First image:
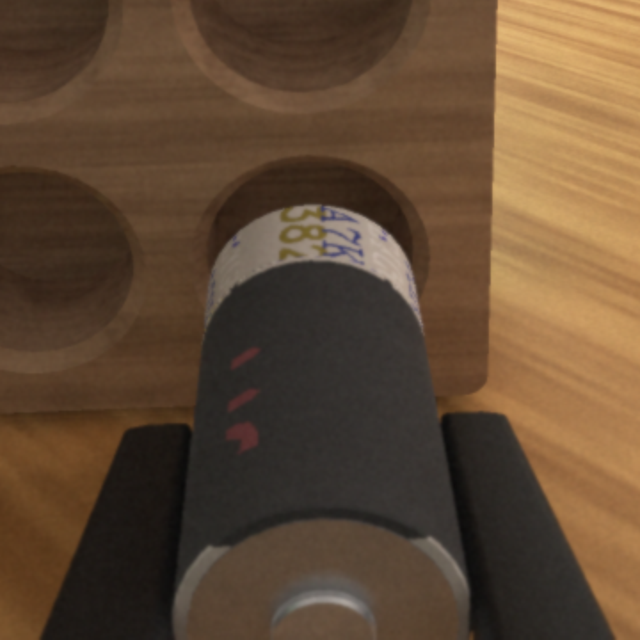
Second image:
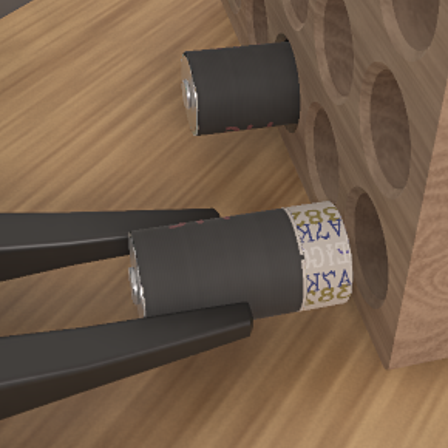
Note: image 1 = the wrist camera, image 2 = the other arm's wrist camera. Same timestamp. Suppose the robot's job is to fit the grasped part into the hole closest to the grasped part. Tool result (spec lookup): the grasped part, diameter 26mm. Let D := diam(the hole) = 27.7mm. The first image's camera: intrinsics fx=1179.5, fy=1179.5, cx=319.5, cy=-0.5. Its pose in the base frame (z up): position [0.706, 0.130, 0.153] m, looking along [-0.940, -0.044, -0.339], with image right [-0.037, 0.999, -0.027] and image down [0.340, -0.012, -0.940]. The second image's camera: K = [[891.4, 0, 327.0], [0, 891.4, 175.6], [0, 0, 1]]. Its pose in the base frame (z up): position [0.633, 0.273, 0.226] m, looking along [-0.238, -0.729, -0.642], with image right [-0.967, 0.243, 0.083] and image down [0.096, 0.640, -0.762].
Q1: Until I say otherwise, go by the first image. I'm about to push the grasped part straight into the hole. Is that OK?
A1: Yes. It's lined up and straight, so guide it straight in.
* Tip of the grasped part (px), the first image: (311, 294)
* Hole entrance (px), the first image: (310, 262)
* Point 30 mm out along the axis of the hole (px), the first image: (315, 414)
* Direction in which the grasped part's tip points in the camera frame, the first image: [-0.03, -0.34, 0.94]
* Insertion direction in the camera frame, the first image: [-0.03, -0.34, 0.94]
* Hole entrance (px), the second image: (365, 247)
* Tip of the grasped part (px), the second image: (336, 251)
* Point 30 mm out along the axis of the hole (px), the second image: (251, 266)
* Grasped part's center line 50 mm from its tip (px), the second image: (136, 285)
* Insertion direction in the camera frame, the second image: [0.95, -0.14, 0.28]
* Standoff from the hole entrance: 7.8 mm
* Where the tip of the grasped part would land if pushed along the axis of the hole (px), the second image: (365, 246)
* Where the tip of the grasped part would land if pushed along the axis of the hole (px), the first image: (310, 260)
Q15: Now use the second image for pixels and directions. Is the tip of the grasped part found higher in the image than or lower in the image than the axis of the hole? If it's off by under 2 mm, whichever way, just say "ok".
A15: ok
